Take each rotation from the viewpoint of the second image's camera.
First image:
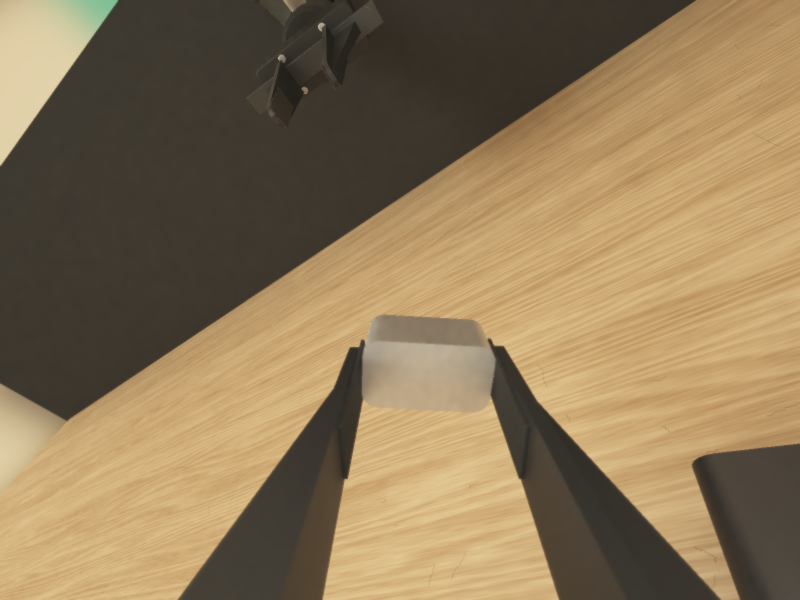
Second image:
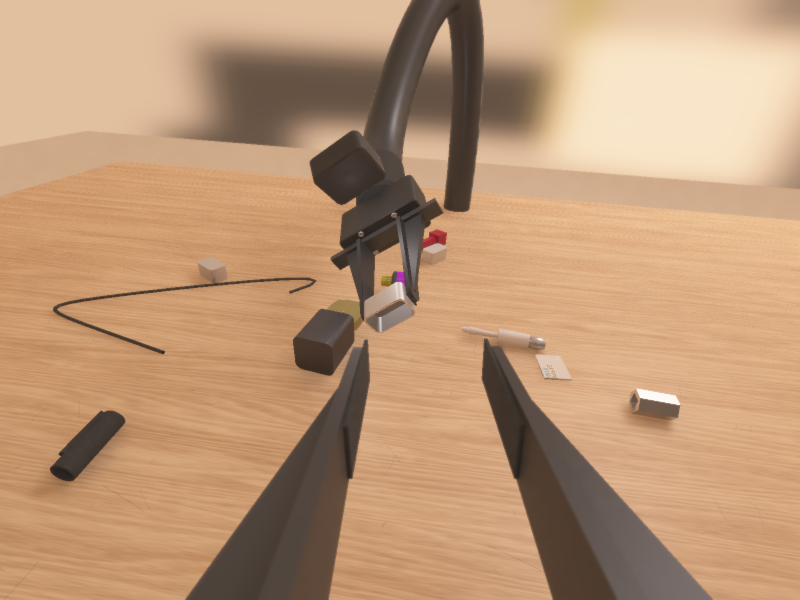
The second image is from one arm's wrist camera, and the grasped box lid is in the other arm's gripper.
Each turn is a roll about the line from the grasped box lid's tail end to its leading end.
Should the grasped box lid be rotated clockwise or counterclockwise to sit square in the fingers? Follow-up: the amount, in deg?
4° clockwise
